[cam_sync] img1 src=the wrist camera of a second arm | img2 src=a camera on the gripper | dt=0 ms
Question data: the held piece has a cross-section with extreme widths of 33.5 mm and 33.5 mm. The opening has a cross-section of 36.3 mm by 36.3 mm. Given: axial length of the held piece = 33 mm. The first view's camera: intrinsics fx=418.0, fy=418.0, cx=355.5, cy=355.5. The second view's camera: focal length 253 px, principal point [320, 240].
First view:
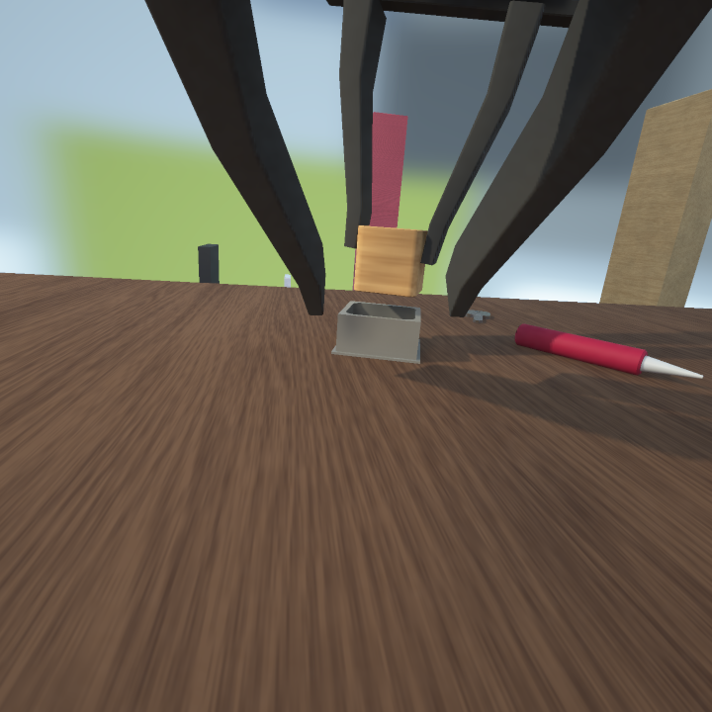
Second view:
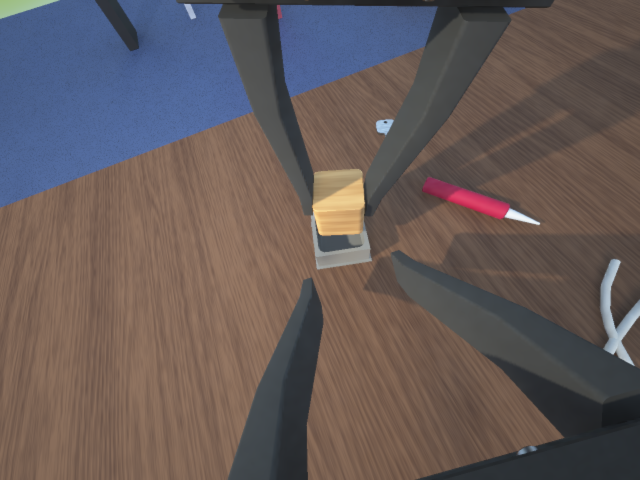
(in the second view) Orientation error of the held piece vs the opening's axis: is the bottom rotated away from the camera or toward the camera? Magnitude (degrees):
0°

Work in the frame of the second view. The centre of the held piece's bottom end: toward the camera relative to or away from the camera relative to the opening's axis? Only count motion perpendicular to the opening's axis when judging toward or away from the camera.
Away

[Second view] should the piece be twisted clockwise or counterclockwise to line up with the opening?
counterclockwise

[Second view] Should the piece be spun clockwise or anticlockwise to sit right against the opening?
anticlockwise
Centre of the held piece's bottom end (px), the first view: [389, 290]
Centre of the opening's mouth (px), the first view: [382, 310]
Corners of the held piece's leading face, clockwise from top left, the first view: [352, 290], [367, 284], [422, 290], [414, 297]
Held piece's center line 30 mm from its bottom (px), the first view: [394, 234]
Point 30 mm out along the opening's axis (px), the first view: [387, 254]
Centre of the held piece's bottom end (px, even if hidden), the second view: [340, 216]
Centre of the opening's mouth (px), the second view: [338, 229]
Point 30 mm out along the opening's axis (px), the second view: [336, 208]
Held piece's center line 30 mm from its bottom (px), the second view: [338, 191]
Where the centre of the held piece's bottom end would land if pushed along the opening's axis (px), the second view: [340, 223]
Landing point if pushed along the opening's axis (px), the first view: [387, 309]

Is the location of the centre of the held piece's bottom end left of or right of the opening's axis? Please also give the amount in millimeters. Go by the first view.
Right, 3 mm

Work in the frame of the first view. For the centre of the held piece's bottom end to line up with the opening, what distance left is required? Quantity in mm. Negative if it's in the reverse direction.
3
